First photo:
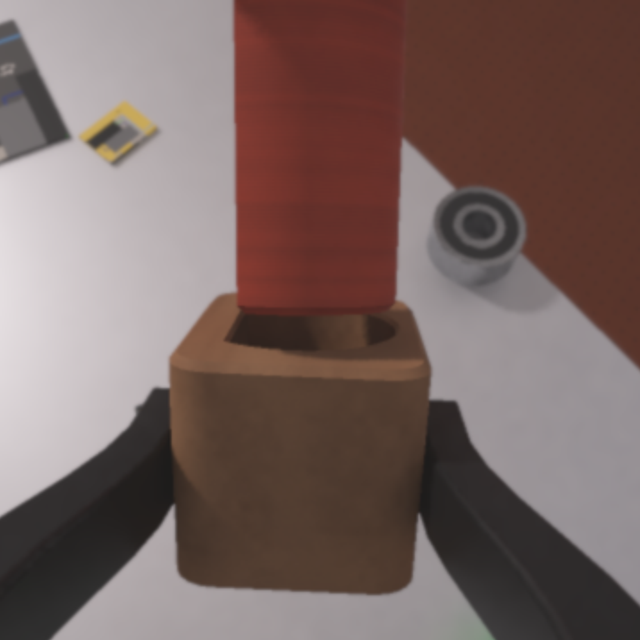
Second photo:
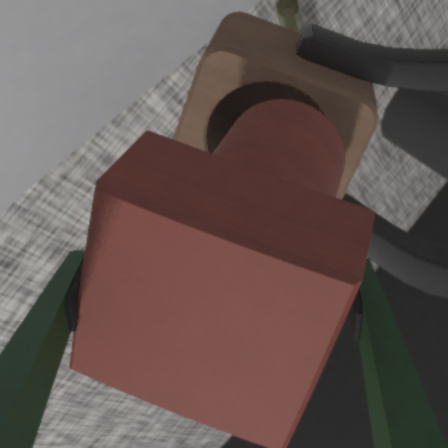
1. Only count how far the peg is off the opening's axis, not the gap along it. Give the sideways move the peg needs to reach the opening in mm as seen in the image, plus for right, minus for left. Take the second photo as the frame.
-6 mm
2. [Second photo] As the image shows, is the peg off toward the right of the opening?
Yes
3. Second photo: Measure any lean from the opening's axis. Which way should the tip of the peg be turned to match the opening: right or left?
Left
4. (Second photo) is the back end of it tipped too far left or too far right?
left
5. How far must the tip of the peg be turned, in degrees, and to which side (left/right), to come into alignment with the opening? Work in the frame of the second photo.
9 degrees, left
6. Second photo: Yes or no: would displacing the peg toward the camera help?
Yes
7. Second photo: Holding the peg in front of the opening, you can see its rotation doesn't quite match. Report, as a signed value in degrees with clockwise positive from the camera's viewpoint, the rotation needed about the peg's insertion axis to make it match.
+5 degrees
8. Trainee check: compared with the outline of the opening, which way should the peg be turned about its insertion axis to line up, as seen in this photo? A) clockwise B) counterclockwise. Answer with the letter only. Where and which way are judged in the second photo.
A
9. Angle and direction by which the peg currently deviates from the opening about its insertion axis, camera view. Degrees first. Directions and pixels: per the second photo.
5° counterclockwise
